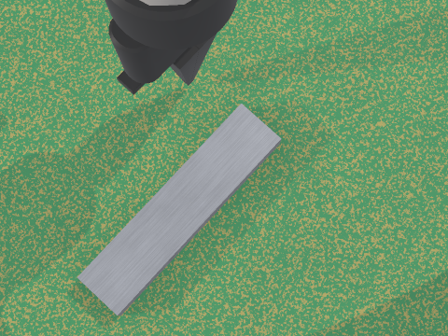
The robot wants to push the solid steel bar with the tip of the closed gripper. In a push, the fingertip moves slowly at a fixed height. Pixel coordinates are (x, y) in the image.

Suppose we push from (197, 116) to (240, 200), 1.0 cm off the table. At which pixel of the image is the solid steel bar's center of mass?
(181, 208)

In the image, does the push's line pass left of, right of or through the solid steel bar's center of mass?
Right of it

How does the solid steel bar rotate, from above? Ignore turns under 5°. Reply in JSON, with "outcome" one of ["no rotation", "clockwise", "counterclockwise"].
{"outcome": "clockwise"}
